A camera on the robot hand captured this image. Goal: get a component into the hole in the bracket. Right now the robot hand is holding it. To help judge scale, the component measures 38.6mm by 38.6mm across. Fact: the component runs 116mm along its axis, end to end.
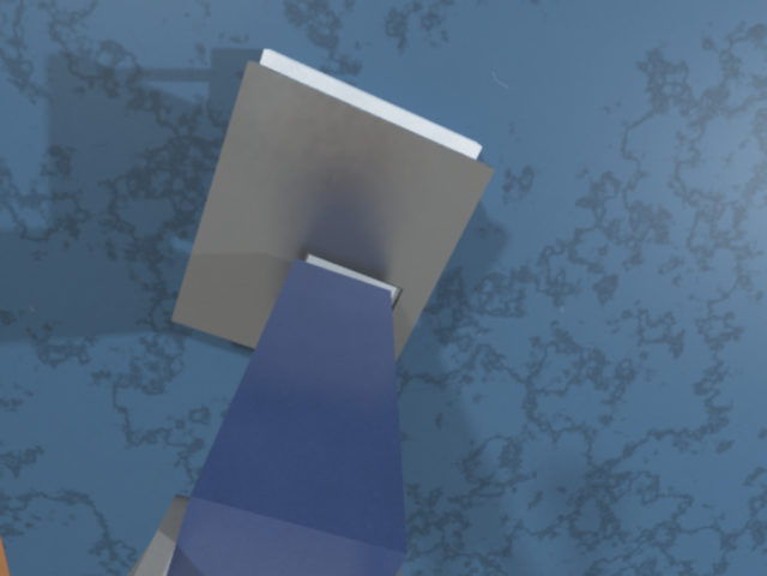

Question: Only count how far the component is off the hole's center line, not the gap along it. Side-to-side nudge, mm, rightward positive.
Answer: 3.6 mm

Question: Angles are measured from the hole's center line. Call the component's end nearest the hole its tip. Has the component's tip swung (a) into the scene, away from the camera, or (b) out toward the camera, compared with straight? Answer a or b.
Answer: a

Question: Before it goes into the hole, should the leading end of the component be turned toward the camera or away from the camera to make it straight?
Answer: toward

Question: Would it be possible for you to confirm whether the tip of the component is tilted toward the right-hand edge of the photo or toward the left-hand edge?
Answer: It is tilted toward the right-hand edge.

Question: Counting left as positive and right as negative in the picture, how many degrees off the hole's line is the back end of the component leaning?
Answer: 2°

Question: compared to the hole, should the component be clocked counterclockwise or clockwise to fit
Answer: clockwise

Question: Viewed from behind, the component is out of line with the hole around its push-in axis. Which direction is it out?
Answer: Counterclockwise

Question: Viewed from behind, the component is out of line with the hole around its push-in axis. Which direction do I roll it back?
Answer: Clockwise

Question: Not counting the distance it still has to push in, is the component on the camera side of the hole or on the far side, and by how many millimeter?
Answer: On the camera side, 2.0 mm.
